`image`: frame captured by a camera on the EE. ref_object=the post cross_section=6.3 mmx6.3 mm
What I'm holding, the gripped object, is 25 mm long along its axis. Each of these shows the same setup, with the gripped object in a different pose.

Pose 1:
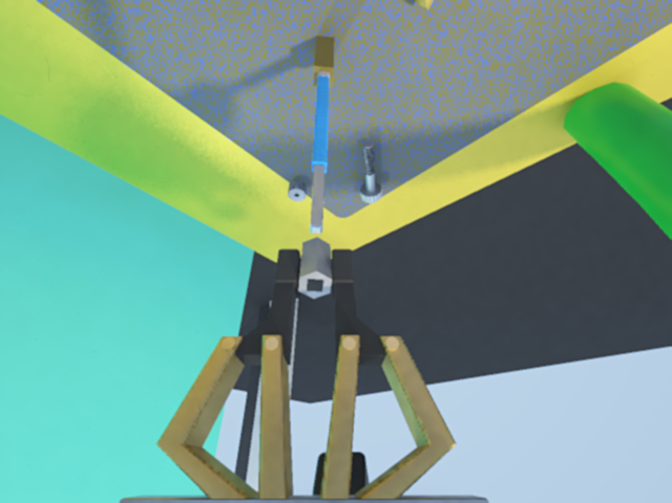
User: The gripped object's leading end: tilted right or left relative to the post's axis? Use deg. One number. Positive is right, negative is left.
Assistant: -1

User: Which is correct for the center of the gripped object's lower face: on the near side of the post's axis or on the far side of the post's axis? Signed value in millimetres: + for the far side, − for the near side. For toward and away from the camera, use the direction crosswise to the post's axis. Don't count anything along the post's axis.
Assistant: -2.0

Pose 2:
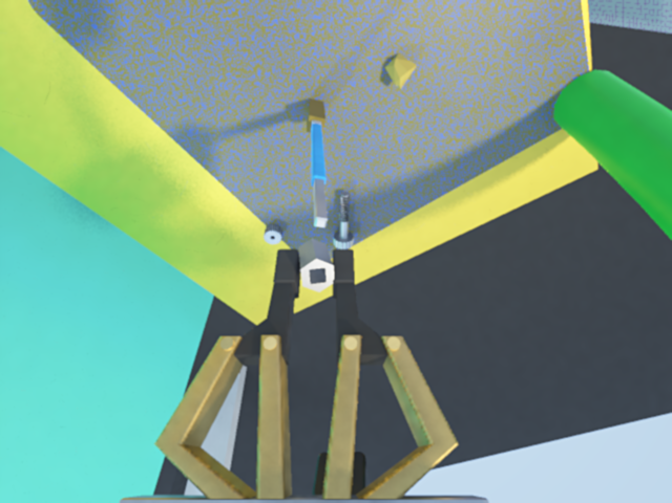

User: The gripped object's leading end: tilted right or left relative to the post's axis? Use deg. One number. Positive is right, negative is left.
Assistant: -5

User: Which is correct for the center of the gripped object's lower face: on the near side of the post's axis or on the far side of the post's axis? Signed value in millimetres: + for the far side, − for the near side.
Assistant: -3.3

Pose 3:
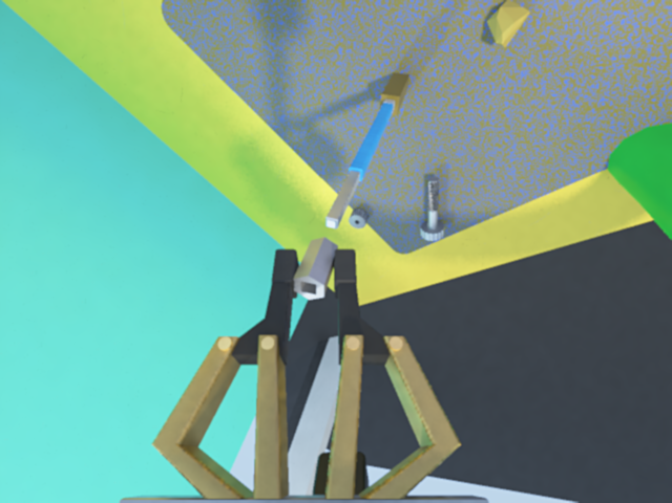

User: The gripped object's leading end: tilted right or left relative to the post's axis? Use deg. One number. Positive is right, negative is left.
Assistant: -2

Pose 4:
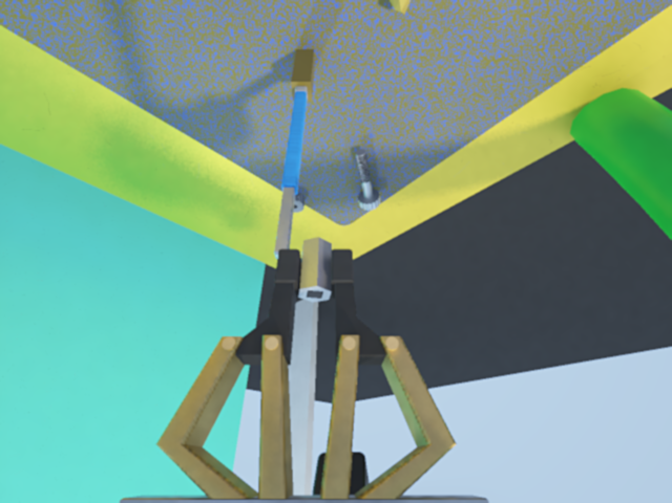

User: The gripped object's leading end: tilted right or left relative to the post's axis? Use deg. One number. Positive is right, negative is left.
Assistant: 0

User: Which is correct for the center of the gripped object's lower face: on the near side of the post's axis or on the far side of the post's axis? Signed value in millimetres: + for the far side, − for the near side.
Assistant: -12.0

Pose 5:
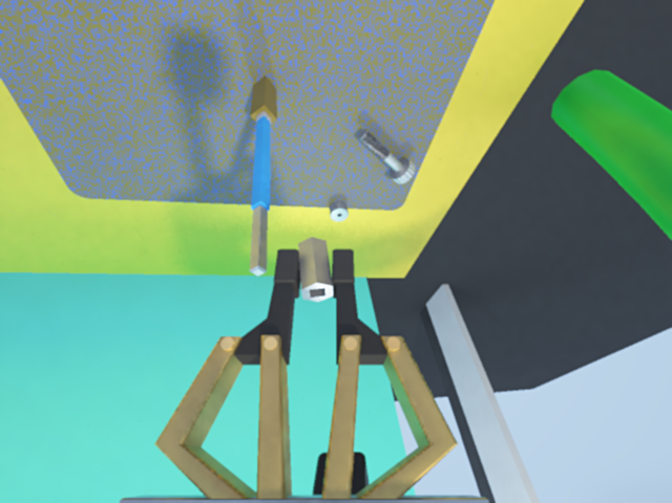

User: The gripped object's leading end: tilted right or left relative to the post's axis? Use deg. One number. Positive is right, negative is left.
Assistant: 0

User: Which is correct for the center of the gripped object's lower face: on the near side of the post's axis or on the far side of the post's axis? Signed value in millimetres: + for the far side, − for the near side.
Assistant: -21.0

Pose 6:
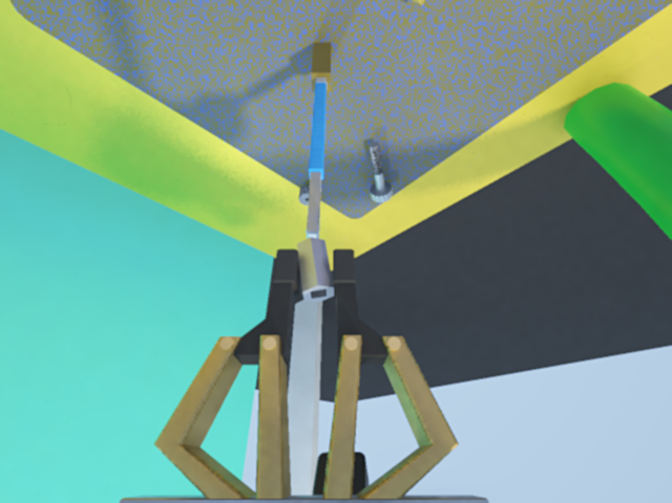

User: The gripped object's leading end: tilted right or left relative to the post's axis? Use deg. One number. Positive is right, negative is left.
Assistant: -10

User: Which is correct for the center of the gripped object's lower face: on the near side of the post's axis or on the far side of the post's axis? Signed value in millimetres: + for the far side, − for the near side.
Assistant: -8.6

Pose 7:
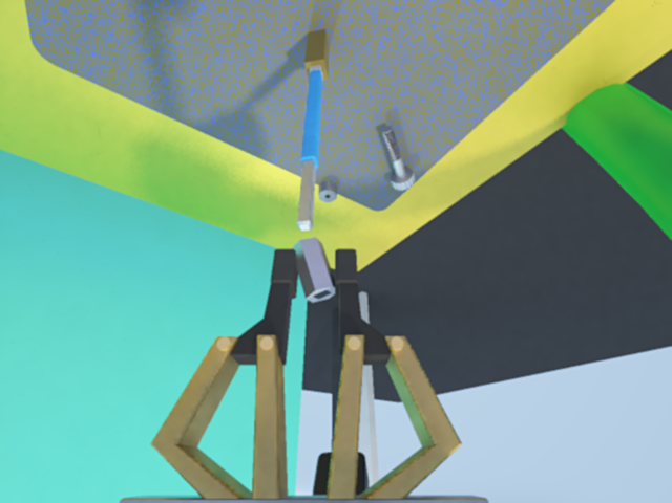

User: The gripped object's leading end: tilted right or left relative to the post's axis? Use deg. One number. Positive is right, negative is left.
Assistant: -19

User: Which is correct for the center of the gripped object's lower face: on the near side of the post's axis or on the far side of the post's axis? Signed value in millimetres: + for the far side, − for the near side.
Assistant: 0.2

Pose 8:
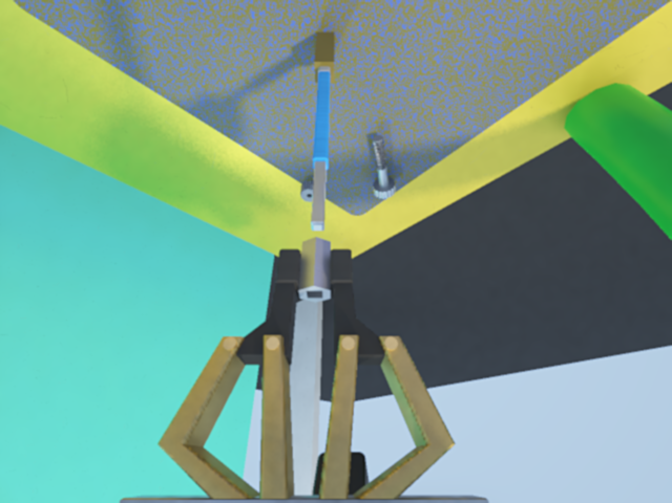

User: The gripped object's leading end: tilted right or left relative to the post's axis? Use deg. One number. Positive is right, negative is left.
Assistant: 0

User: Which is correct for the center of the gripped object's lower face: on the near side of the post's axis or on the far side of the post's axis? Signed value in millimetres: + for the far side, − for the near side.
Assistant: 0.0
